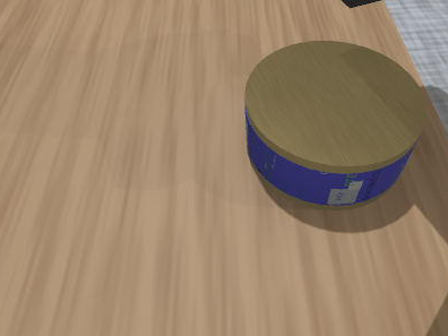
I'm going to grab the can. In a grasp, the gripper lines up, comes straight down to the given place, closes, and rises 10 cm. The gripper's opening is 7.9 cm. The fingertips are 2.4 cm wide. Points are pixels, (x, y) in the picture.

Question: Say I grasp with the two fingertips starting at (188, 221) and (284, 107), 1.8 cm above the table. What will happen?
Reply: A finger hits the can on the way in.
